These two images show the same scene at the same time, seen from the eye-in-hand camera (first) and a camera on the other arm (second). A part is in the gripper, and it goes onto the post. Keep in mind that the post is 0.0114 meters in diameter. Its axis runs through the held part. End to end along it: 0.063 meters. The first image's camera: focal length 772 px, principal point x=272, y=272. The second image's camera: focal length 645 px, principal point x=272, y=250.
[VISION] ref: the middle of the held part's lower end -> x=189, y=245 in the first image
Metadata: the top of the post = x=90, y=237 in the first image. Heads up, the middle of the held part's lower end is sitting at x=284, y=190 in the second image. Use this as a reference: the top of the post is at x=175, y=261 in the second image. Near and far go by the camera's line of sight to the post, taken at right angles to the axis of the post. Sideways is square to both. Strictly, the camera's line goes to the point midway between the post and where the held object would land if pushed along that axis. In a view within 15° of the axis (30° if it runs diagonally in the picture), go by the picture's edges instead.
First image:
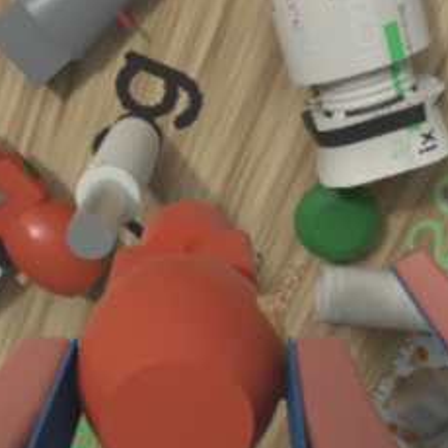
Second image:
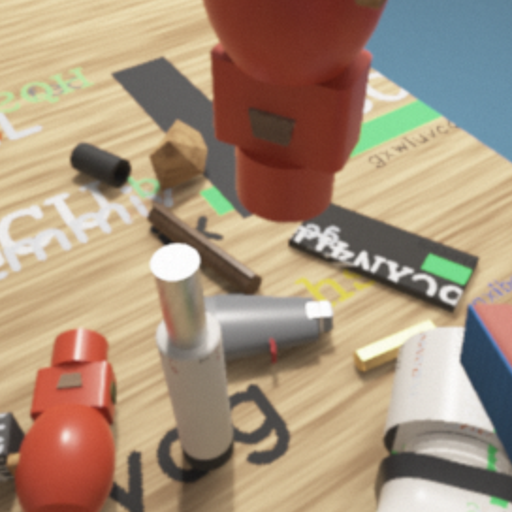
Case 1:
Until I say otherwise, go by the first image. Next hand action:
Shift the part 21 mm left and 17 mm away from the camera. Then push it straight on.
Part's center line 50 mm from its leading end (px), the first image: x=181, y=373
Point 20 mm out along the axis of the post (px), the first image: x=74, y=271
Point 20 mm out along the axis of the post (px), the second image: x=163, y=199
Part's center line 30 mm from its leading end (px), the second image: x=290, y=56
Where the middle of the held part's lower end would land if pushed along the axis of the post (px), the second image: x=285, y=281
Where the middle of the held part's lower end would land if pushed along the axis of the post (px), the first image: x=196, y=200
